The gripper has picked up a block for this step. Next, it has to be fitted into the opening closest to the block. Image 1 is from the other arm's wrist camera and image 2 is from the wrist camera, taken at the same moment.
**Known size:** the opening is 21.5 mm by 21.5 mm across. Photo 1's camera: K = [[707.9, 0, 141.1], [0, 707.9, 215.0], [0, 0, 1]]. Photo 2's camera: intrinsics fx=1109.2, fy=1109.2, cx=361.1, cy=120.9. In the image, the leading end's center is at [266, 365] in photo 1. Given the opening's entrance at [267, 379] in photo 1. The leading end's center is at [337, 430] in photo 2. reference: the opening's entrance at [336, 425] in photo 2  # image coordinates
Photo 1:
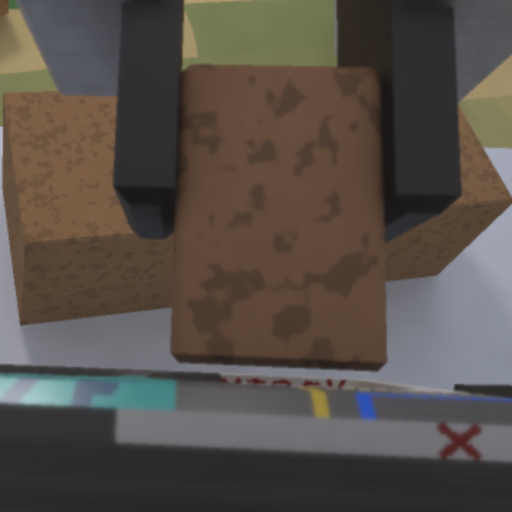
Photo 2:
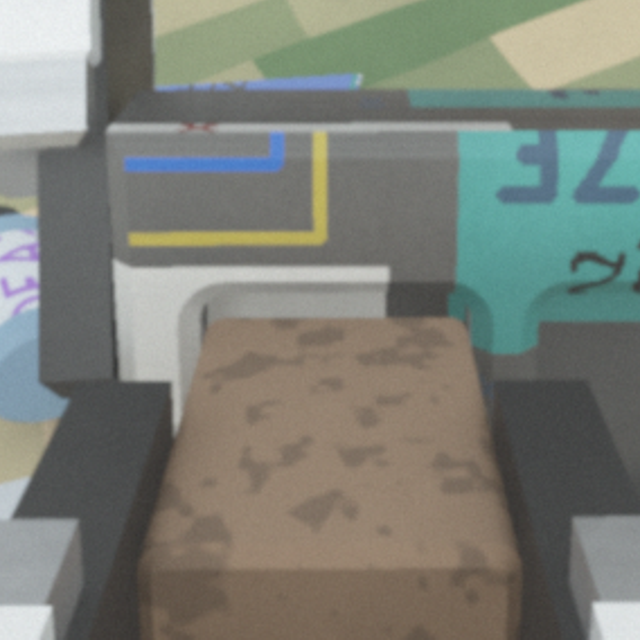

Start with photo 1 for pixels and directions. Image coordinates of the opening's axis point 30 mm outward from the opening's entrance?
[268, 106]
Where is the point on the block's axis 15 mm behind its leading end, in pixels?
[267, 223]
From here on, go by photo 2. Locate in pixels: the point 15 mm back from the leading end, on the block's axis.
[334, 549]
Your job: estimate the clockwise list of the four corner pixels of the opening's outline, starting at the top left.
[196, 301], [474, 300], [467, 542], [205, 543]
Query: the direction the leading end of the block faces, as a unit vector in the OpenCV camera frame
[-0.01, -0.25, 0.97]
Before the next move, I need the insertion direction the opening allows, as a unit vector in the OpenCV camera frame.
[-0.01, -0.25, 0.97]
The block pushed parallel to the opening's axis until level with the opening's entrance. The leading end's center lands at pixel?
[337, 420]
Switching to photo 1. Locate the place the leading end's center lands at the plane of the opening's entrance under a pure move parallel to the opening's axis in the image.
[266, 379]
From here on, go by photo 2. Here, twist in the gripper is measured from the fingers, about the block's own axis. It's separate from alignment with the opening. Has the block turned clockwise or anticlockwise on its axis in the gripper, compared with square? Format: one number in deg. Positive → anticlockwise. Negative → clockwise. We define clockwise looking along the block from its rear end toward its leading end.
0
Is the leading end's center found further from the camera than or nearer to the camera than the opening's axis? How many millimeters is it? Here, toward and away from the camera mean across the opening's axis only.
0.4 mm nearer
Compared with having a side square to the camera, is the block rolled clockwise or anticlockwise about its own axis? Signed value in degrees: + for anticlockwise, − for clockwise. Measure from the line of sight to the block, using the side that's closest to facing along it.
1
